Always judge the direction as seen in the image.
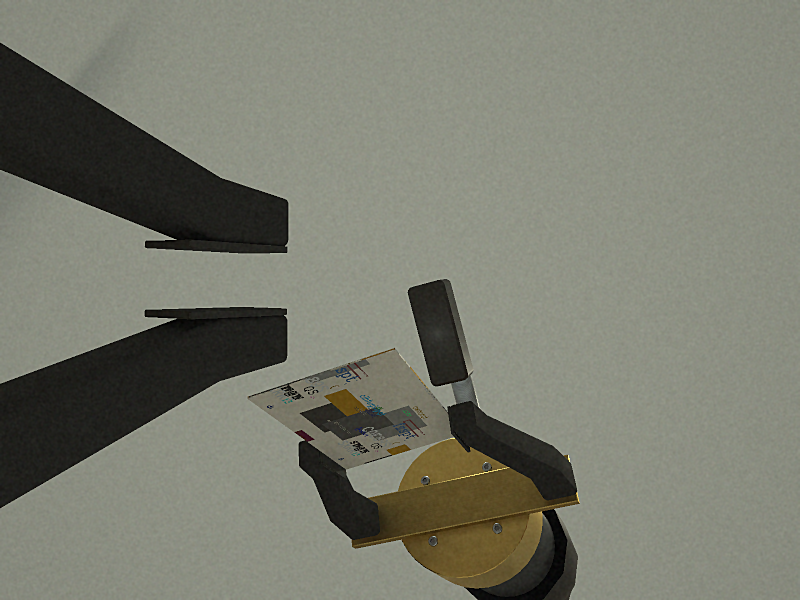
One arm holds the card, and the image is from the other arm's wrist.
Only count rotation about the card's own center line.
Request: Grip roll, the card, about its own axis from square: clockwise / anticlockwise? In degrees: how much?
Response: 4° anticlockwise
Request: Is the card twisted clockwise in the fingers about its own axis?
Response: no
